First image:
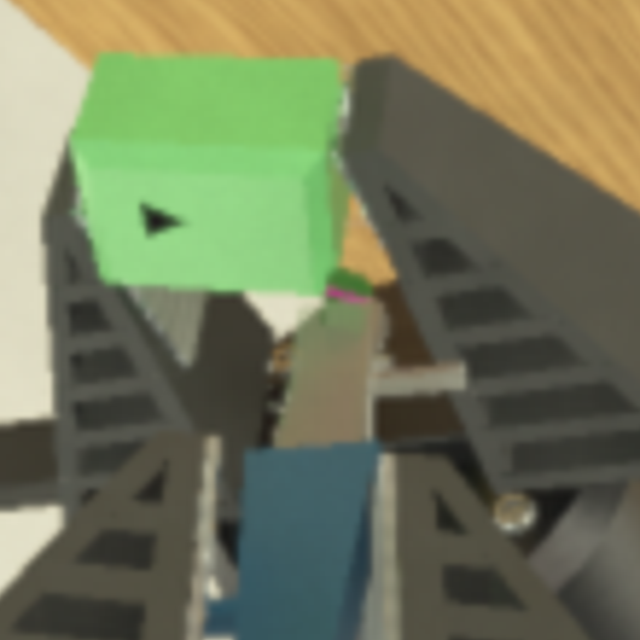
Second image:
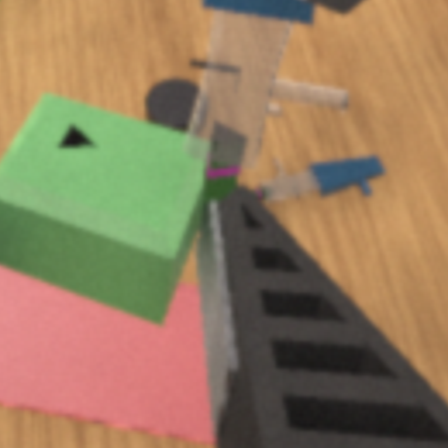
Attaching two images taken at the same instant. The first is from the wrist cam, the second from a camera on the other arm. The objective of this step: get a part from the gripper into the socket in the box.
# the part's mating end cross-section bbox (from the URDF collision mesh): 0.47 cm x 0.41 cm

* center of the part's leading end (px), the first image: x=348, y=274
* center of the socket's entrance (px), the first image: x=158, y=220
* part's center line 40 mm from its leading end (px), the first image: x=303, y=573
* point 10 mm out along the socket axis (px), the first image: x=139, y=292
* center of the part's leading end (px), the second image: x=210, y=198
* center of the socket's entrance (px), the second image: x=75, y=139
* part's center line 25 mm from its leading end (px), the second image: x=250, y=27
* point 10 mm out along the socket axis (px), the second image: x=78, y=85
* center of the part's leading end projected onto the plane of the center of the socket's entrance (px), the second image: x=208, y=208
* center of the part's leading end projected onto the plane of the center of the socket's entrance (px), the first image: x=350, y=261
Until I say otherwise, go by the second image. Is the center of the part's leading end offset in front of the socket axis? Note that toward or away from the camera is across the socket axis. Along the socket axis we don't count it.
yes
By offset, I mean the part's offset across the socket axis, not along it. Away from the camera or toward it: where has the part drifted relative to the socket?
Toward it
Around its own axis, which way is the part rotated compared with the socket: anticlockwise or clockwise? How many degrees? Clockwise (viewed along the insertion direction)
Can't tell exactly from this view: probably between 7.0° anticlockwise and 42.0° anticlockwise. A closer look or another angle would help.
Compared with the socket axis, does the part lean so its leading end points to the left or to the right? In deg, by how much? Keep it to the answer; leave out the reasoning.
left, 3.0°
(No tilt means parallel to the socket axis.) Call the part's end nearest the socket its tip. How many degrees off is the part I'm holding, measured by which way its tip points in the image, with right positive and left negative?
-3.0°
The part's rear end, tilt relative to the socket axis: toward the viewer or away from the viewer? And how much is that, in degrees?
away, 9.6°
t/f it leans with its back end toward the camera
false
